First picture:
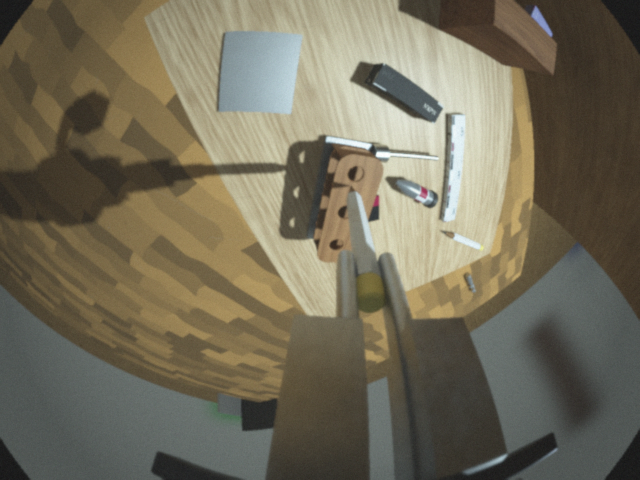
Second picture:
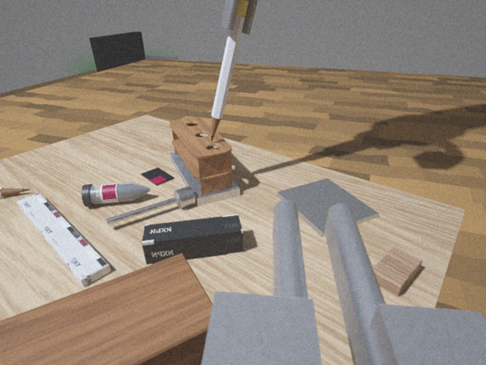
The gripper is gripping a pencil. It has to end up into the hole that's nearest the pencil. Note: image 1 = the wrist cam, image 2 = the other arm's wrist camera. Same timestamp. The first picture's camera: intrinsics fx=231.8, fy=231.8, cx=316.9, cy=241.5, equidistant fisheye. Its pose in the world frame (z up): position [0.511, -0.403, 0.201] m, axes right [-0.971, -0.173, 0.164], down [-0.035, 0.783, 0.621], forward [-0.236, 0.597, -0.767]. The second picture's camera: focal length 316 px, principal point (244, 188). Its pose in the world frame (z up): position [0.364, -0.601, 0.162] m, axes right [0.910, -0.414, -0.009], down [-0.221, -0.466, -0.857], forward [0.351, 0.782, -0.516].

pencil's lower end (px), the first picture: (351, 186)
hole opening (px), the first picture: (355, 174)
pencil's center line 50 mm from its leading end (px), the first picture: (356, 215)
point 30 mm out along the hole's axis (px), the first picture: (369, 192)
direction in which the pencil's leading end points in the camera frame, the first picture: [0.07, -0.53, 0.84]
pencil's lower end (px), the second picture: (211, 141)
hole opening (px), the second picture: (213, 147)
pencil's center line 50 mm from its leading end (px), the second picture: (223, 87)
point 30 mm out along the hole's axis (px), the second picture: (211, 114)
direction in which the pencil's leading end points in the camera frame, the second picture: [-0.25, 0.85, 0.47]
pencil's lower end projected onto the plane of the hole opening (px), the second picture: (211, 142)
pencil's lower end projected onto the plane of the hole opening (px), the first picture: (350, 185)
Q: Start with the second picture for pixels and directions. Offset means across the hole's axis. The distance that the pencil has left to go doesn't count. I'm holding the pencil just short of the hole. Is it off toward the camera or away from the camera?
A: It's off away from the camera.
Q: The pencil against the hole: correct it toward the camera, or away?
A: toward the camera
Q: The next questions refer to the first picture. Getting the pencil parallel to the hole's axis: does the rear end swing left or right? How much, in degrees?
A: right, 13°
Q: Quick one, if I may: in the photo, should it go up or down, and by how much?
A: Up, 9.3 mm
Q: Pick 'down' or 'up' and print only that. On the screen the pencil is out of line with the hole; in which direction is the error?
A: down
